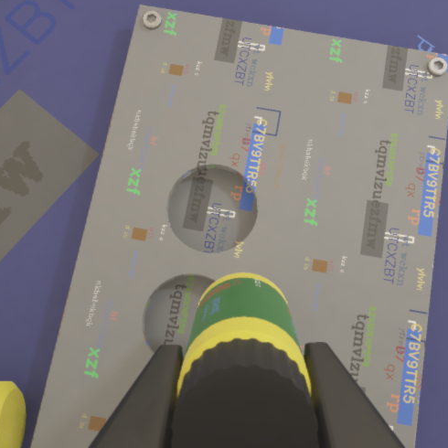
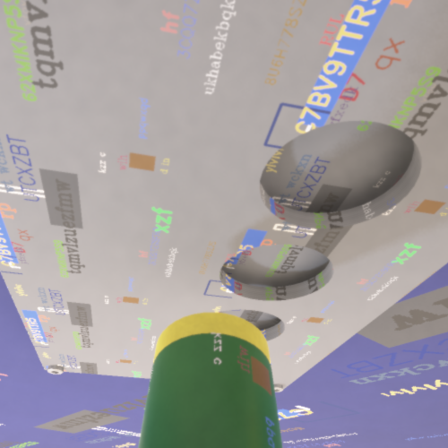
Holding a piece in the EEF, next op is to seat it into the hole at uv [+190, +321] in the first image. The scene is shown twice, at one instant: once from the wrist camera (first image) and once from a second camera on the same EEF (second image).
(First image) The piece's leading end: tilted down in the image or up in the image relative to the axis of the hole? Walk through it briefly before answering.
Leading end at [242, 316]
50 mm back along its center line: [244, 404]
If it were straight, that would be at [244, 298]
The difference has a component of 105.9 px down in the image
At about 5.98 px/mm, that's 105.9 / 5.98 = 17.7 mm
Its back end leans asin(17.7 / 50) = 21° that way, so its leading end points up in the image
So: Up
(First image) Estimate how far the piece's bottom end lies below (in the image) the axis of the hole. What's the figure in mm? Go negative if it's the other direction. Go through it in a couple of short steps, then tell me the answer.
Leading end at [242, 316], hole at [190, 321]
Gap along the axis ≈ 17.3 mm
Pushed straight in, it lands at [242, 319]
Its miss has a component of 1.6 px up in the image
Scale that way ≈ 3.54 px/mm
Offset = 1.6 / 3.54 = 0.5 mm
So: -0.5
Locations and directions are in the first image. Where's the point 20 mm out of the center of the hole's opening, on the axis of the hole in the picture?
[183, 317]
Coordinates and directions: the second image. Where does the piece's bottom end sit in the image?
[212, 345]
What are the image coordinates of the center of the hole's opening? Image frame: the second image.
[275, 275]
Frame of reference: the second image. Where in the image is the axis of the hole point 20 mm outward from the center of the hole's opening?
[283, 360]
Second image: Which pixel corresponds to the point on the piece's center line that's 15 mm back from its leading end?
[211, 412]
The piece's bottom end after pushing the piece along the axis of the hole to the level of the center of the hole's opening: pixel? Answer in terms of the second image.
[213, 274]
